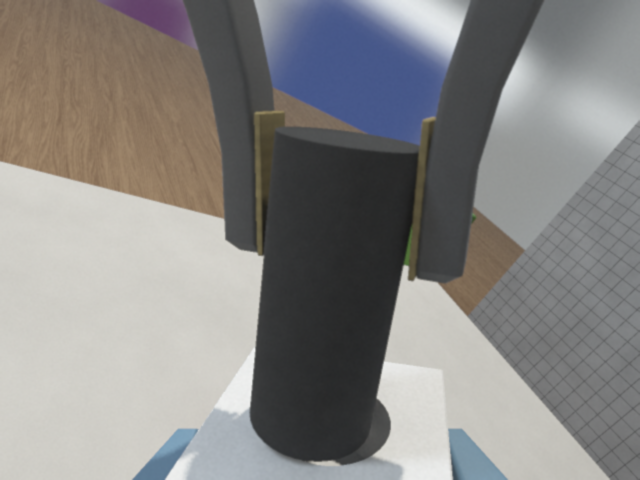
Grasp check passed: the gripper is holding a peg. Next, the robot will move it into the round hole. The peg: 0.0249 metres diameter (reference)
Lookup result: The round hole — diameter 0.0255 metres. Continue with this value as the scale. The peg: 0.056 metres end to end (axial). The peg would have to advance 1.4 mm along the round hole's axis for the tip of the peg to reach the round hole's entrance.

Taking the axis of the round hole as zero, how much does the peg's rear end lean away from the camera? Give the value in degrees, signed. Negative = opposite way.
-2
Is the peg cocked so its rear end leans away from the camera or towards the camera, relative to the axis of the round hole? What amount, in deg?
towards, 2°
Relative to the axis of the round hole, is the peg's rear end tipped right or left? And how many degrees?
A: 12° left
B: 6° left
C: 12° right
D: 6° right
D
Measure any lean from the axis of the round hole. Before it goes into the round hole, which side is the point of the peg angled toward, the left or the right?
It's angled toward the left.
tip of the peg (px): (310, 413)
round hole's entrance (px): (328, 417)
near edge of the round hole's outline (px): (328, 465)
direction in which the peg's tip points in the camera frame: [-0.13, 0.94, 0.33]
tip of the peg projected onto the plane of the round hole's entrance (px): (310, 418)
